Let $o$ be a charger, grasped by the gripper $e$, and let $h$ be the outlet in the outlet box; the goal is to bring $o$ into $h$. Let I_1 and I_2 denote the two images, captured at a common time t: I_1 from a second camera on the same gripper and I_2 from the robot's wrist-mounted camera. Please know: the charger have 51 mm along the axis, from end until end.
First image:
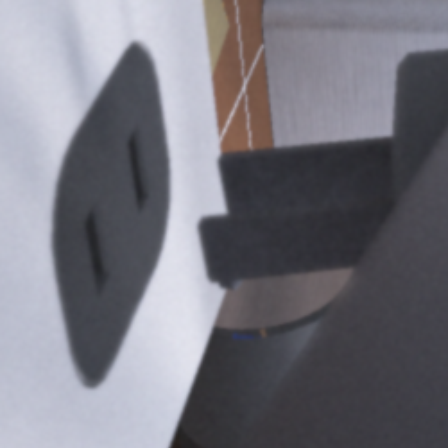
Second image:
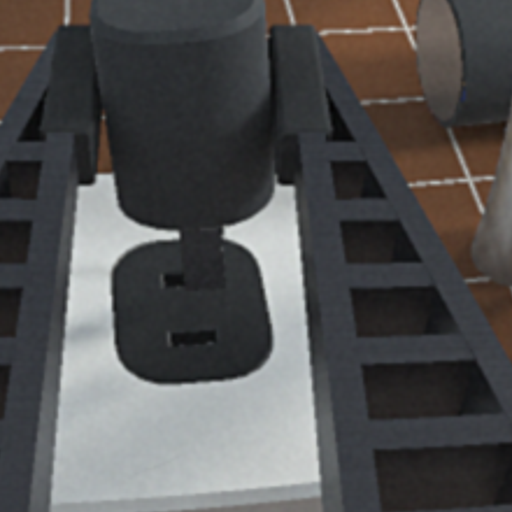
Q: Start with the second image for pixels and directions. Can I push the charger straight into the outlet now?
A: No. Swing the charger's rear end 5° right and 6° closer to the camera, pivoting on its tip. Twist it 6° counterclockwise, as seen from its rear end. Move the charger 2.4 mm left and 3.0 mm closer to the camera. Then guide it straight in.
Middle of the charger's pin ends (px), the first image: (212, 215)
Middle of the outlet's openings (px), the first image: (118, 207)
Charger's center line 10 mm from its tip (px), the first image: (318, 204)
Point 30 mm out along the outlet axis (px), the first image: (443, 213)
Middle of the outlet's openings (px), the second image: (190, 306)
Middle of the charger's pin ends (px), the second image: (205, 261)
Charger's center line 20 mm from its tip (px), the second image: (195, 160)
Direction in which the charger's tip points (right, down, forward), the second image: [0.09, 0.87, 0.48]
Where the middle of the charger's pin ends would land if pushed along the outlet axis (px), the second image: (205, 292)
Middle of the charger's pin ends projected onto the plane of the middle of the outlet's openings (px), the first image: (131, 214)
